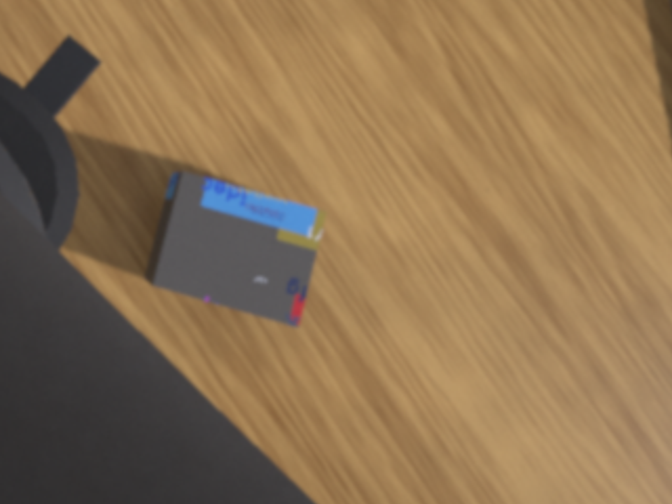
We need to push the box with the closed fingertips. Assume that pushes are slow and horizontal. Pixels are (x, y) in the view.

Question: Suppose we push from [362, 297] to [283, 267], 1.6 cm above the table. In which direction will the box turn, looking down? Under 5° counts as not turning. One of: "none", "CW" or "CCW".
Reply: none
